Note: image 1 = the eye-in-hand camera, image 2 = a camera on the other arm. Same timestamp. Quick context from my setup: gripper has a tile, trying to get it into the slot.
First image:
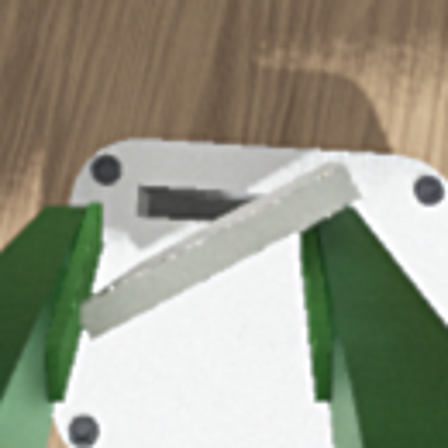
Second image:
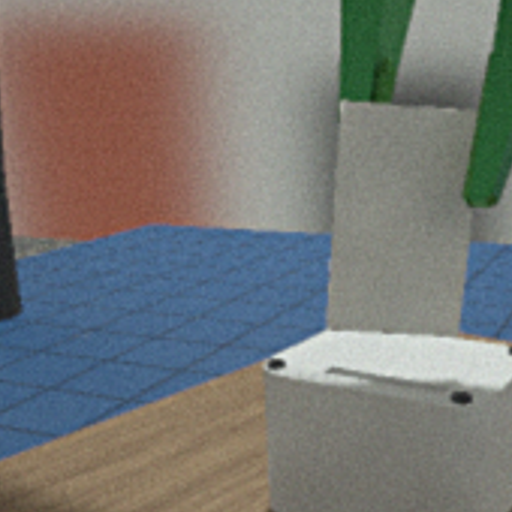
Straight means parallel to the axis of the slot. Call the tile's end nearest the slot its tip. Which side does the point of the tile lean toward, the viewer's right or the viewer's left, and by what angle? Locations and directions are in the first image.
The viewer's right, 2°
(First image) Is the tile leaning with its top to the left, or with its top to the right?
Top to the left
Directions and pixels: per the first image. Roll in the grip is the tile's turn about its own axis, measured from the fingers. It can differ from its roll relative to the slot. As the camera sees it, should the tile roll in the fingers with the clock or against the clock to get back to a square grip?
with the clock
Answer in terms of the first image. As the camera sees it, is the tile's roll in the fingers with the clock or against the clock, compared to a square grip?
against the clock
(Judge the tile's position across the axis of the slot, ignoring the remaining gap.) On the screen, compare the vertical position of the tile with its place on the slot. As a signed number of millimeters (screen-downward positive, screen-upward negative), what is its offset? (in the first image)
+3 mm
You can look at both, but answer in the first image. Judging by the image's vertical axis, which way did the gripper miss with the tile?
Down
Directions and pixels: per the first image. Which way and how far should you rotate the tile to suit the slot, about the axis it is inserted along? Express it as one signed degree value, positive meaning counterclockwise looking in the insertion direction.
-32°
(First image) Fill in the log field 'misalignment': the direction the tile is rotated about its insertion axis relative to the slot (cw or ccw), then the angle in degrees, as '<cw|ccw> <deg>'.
ccw 32
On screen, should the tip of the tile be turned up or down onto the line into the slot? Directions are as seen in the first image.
down
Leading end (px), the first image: (239,223)
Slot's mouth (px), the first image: (241,208)
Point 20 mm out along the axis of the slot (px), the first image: (240,199)
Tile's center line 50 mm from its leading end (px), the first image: (219,250)
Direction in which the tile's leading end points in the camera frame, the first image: [0.04, 0.07, 1.00]
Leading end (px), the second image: (391,332)
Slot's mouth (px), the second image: (385,379)
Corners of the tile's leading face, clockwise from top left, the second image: (326,327), (454,334), (457,338), (326,330)
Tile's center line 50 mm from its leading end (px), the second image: (411,120)
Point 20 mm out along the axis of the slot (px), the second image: (386,302)
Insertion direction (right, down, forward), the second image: [0.01, 0.92, 0.39]
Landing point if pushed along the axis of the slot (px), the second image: (390,376)
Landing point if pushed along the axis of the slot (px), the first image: (240,226)
